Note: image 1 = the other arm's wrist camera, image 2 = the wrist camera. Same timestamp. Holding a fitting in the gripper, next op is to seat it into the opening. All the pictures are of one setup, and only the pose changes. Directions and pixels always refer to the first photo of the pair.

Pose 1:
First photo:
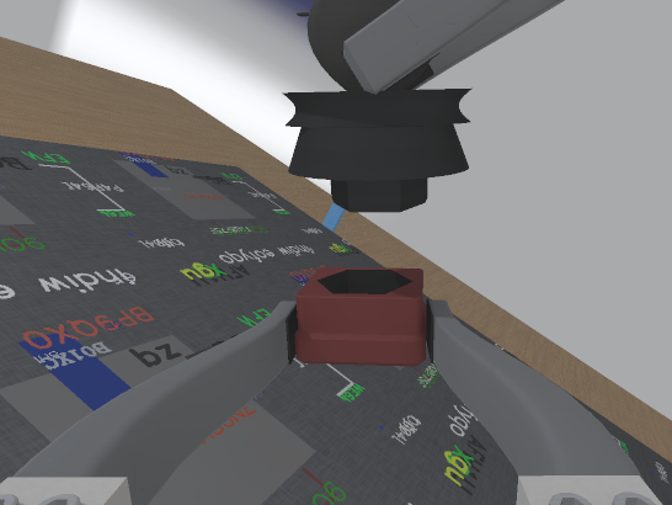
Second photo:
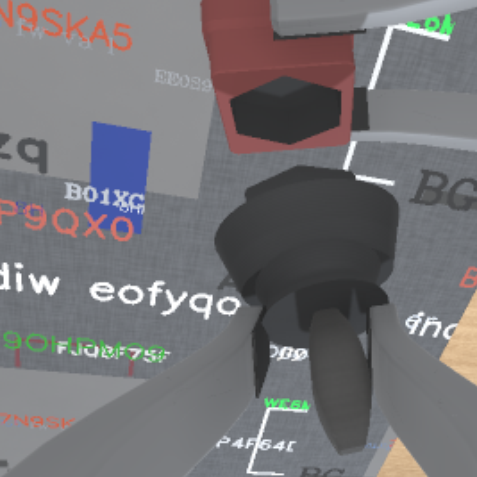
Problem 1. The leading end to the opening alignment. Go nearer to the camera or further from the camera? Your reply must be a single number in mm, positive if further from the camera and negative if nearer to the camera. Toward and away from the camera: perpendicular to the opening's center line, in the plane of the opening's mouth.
2.0

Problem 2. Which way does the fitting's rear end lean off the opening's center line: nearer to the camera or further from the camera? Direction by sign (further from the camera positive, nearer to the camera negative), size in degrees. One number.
-5.1

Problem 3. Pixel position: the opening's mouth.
x=364, y=280

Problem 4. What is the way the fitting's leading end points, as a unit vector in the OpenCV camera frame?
[0.02, 0.92, 0.40]

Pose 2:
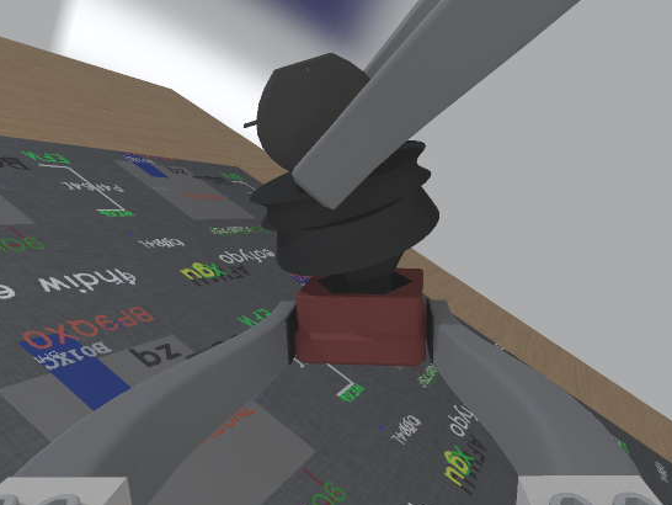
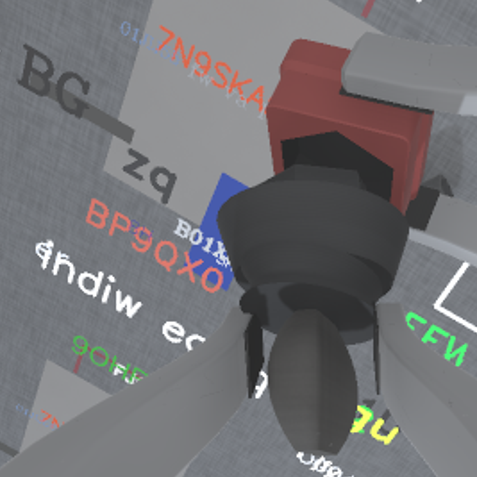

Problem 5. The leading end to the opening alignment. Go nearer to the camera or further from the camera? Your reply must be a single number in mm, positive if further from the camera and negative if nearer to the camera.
-3.7

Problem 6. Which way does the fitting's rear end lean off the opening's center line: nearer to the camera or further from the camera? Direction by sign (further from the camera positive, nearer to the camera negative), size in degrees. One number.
-17.3

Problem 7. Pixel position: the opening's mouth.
x=364, y=280

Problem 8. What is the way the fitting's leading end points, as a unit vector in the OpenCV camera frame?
[0.23, 0.78, 0.58]

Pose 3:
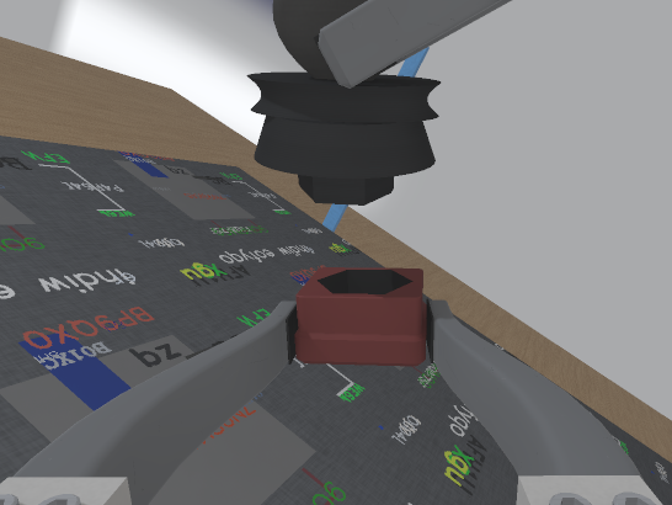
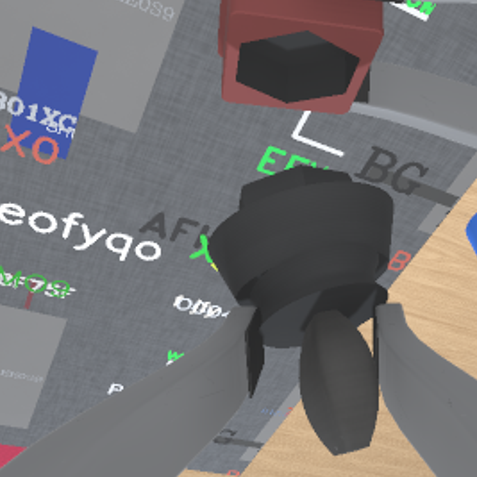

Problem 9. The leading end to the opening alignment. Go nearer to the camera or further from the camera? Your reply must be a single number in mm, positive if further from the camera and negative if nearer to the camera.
-0.8

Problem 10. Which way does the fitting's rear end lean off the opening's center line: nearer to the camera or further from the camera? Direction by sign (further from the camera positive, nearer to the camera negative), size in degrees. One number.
-12.8

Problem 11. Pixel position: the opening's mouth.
x=364, y=280

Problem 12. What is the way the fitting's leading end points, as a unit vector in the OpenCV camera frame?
[-0.03, 0.86, 0.51]

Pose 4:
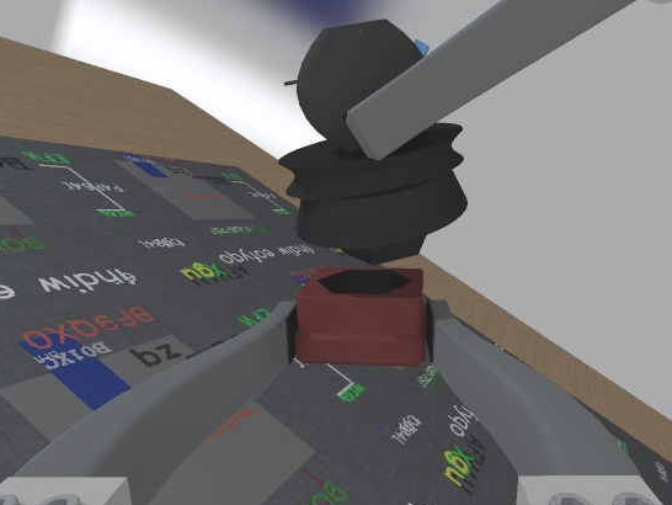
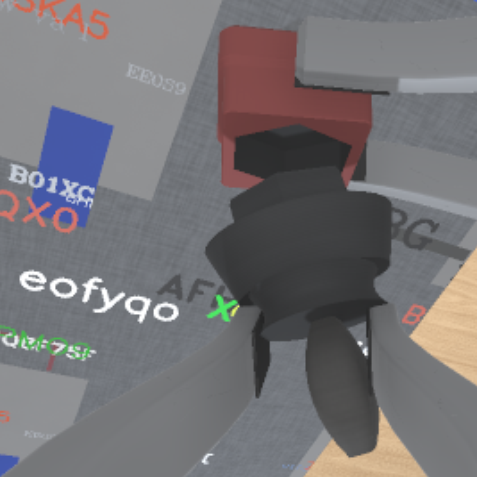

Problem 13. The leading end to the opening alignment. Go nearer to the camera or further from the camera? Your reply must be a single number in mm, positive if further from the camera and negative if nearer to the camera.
-0.4

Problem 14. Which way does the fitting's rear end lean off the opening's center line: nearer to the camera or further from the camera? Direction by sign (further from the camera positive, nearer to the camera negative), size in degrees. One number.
-15.8

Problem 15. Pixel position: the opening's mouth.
x=364, y=280

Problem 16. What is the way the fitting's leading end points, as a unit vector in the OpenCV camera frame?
[0.12, 0.82, 0.56]

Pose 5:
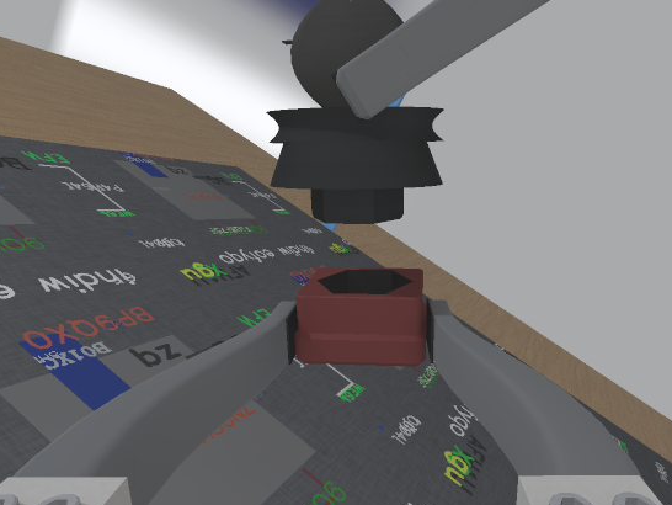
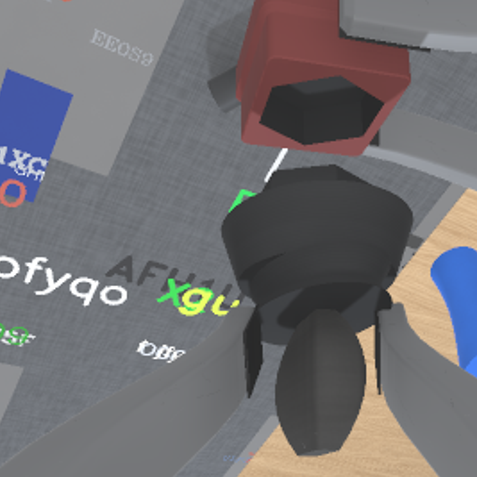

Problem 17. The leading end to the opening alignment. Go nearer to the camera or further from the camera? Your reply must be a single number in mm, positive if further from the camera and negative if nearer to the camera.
-1.9

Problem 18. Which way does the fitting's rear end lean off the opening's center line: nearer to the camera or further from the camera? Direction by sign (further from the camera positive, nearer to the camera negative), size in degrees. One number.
1.5

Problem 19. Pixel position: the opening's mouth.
x=364, y=280

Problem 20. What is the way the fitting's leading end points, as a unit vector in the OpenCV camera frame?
[0.01, 0.96, 0.29]
